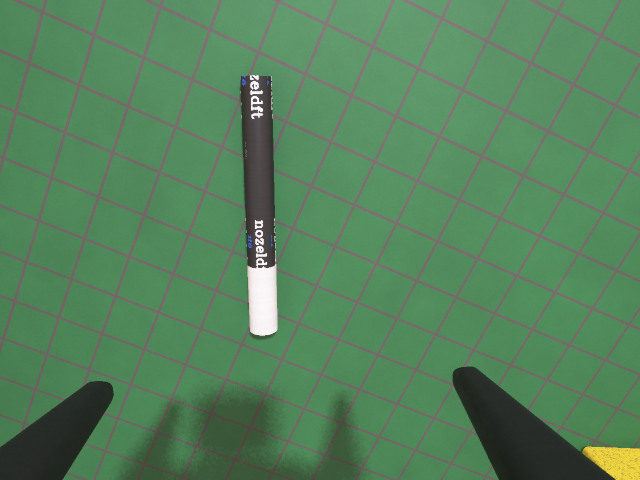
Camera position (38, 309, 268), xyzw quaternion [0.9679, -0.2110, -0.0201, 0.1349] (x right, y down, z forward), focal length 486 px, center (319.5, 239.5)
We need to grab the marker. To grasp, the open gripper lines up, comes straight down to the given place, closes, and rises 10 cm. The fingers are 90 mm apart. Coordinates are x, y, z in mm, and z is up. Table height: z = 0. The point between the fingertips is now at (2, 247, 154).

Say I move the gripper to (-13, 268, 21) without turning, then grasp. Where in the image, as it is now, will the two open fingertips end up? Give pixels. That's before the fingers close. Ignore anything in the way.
(168, 222) and (340, 216)

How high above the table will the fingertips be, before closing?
21 mm

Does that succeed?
No

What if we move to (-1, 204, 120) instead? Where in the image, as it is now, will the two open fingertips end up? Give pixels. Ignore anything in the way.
(206, 435) and (459, 424)

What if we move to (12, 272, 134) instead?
(125, 270) and (436, 259)

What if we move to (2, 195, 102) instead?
(233, 420) and (461, 411)

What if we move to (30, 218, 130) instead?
(266, 386) and (544, 375)
